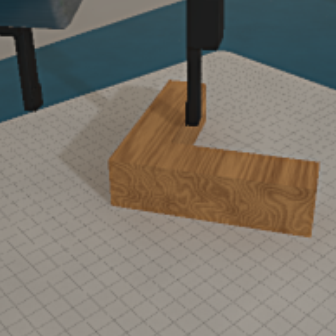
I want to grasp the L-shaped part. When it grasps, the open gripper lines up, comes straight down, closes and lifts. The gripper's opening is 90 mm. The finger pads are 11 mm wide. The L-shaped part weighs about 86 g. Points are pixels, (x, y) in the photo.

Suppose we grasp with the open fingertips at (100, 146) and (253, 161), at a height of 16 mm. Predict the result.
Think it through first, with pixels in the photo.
Way in: clear.
The fingers overlap it by 13 mm from their tips.
Width at the pads: 25 mm
Once gripped, the pads press on it head-on.
Weight: about 86 g
Center of mass: (192, 157), 22 mm horizontally from the middle of where it's gripped
The pads can hold that.
Answer: It's held firmly, and lifts cleanly.
